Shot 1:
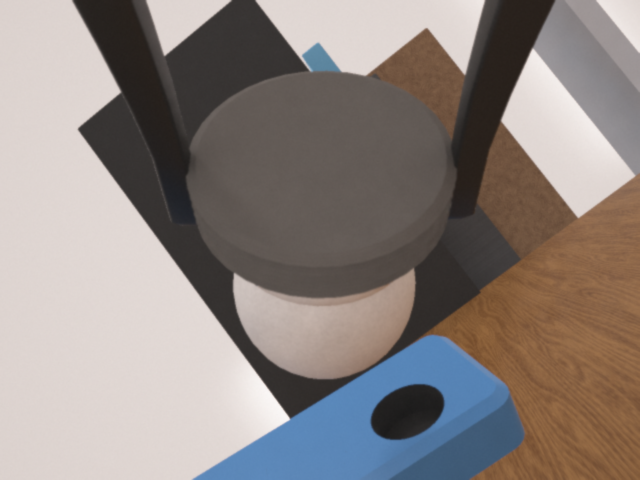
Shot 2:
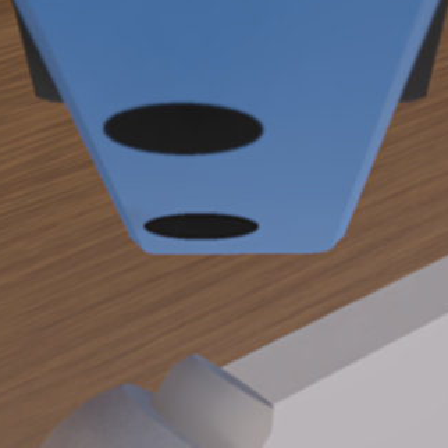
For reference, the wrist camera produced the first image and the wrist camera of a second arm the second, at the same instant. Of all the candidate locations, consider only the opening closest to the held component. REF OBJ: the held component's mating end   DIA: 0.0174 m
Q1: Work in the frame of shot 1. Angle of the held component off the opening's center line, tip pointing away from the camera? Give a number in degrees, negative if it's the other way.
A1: +32
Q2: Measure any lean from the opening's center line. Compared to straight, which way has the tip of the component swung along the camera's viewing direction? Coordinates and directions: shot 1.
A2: Away from the camera
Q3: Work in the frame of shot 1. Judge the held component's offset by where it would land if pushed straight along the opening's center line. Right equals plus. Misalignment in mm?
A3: -10 mm
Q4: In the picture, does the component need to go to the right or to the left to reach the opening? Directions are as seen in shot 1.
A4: It needs to go to the right.
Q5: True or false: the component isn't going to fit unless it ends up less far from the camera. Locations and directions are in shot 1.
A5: True
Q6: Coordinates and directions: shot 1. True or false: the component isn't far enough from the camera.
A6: False
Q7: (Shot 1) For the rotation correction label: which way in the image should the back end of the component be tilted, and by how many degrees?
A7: Left, 13°
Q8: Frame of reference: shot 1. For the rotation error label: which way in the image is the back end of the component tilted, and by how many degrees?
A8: Right, 13°
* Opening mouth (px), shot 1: (406, 410)
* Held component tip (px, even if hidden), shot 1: (325, 342)
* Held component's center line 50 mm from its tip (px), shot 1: (322, 205)
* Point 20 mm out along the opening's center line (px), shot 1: (377, 348)
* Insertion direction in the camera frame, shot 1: [0.39, 0.83, 0.39]
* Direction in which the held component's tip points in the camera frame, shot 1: [0.02, 0.61, 0.79]
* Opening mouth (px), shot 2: (201, 227)
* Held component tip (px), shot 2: (233, 380)
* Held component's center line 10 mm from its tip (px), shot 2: (196, 439)
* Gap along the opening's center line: 26 mm
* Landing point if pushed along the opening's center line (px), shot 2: (232, 212)
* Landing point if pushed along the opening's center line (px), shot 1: (365, 420)
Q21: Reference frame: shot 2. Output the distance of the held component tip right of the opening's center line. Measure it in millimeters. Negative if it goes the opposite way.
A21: +5
